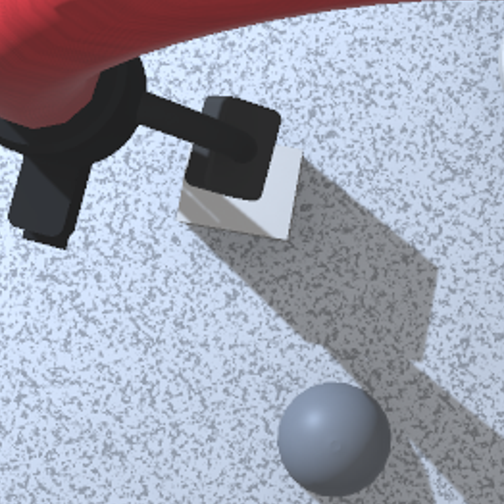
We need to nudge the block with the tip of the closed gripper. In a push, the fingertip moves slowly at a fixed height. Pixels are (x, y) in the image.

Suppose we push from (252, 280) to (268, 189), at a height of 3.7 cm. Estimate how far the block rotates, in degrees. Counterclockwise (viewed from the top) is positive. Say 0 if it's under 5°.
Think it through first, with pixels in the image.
In the image, it goes mostly up.
The center of mass is at (241, 188).
The push's line passes right of the center of mass.
Pushing up, right of the center of mass, turns it counterclockwise.
Answer: 34
